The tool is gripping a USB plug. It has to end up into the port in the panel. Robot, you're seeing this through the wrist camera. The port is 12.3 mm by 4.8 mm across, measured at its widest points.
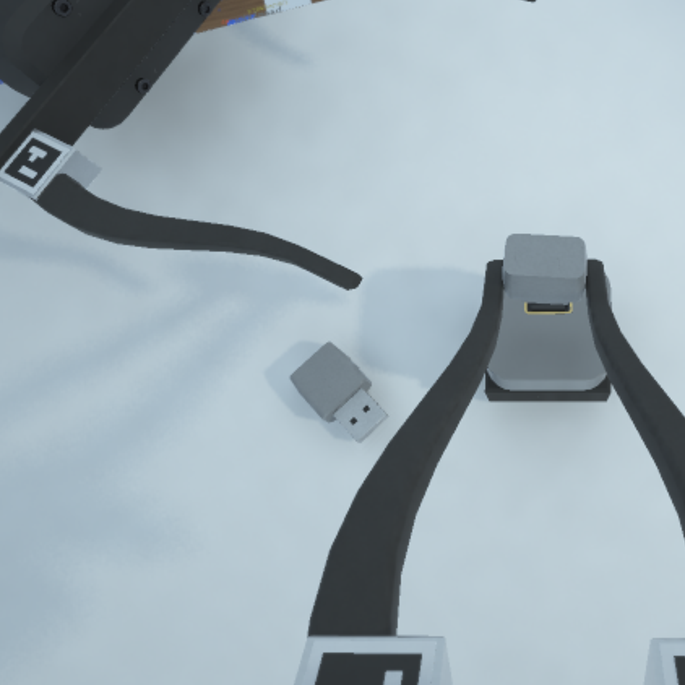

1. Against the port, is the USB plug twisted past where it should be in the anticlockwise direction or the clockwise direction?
clockwise

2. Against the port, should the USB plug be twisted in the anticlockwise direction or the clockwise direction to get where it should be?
anticlockwise

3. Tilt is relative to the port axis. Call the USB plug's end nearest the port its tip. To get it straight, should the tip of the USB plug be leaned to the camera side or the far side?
Lean it 1.8° to the camera side.

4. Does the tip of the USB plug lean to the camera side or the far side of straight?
It leans to the far side, by 1.8°.

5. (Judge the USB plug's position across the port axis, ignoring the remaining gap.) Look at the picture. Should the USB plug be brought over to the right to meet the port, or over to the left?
right

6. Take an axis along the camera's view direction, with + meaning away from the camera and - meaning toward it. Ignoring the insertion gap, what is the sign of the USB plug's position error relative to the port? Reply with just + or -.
-

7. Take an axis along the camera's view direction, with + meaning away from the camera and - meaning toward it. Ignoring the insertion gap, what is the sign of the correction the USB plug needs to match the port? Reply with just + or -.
+

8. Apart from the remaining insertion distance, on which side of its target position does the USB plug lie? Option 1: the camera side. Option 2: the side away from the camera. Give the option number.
1

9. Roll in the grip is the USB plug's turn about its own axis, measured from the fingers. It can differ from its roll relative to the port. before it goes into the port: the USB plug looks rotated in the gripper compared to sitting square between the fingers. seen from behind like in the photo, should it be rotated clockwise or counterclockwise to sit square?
counterclockwise

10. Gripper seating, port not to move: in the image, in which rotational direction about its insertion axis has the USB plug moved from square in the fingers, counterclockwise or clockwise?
Clockwise
